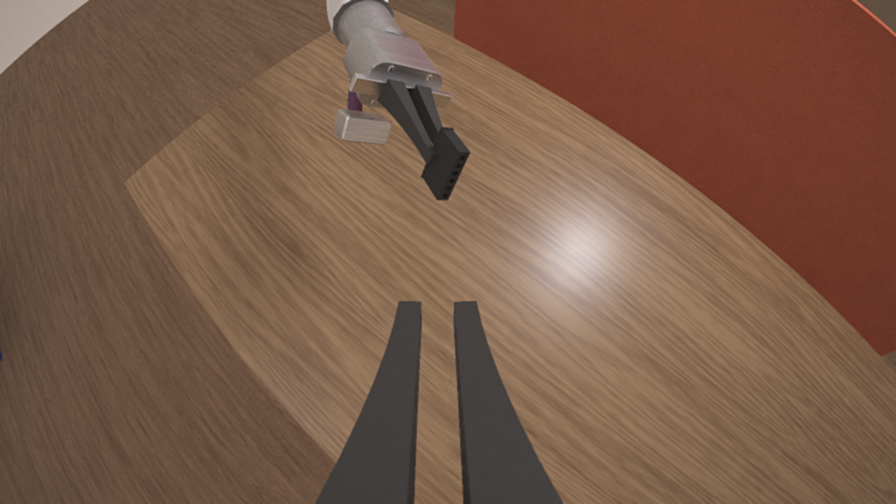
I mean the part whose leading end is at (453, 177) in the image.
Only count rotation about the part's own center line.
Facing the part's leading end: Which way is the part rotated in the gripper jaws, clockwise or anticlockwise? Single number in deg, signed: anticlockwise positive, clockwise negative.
6

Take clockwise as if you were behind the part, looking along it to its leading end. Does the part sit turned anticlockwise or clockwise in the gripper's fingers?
Clockwise
